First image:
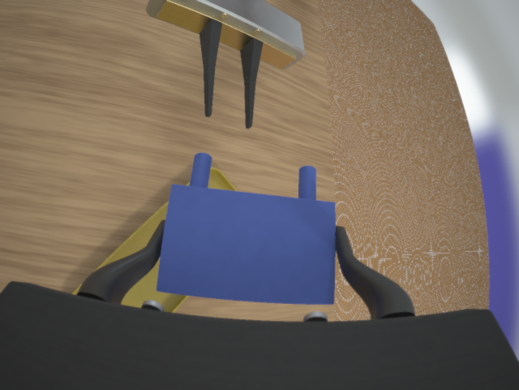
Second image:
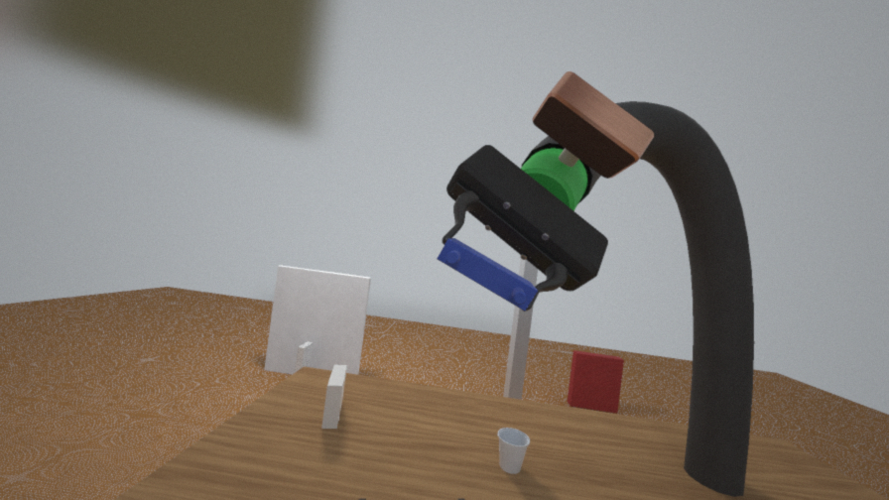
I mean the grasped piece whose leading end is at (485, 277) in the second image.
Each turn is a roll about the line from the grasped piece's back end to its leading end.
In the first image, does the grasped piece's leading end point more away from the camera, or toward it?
Away
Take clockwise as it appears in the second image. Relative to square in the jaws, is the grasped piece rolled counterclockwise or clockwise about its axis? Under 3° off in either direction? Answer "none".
Counterclockwise
